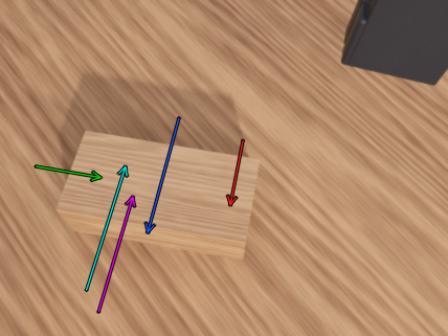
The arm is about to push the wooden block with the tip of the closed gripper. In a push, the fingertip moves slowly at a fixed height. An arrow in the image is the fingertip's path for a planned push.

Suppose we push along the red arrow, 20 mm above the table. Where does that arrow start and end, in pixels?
From (242, 140) to (230, 204)

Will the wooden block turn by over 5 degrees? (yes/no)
yes
